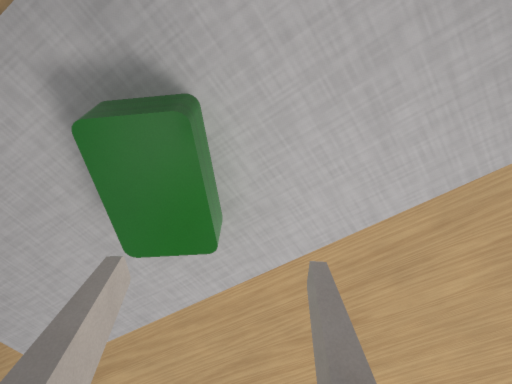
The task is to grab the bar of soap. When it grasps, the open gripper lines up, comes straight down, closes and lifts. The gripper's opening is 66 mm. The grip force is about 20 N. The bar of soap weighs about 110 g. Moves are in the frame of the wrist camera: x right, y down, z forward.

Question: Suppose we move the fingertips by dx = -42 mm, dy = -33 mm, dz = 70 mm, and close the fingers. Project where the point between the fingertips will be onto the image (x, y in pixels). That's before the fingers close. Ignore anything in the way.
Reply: (159, 183)

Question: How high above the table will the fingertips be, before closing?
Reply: 14 mm

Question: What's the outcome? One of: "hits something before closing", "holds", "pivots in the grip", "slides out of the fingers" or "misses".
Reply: holds

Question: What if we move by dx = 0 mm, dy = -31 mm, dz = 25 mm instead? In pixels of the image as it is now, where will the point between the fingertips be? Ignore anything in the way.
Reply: (224, 184)

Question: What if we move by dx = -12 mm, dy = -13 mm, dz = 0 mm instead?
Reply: (183, 234)

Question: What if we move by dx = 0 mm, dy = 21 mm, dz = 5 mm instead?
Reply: (218, 321)

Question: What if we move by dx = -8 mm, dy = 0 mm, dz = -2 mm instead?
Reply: (193, 270)

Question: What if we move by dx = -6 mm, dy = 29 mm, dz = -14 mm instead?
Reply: (194, 368)

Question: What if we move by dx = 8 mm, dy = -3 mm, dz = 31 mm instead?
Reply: (242, 247)

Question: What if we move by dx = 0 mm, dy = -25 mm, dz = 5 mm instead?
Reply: (219, 200)

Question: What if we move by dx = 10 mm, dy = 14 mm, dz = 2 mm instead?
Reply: (246, 305)
